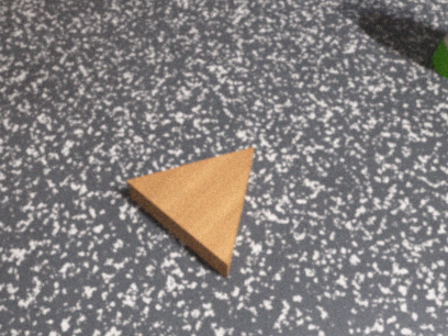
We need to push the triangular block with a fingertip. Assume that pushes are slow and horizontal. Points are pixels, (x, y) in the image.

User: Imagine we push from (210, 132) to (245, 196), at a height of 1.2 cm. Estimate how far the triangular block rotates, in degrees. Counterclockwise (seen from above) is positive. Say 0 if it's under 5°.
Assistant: -48
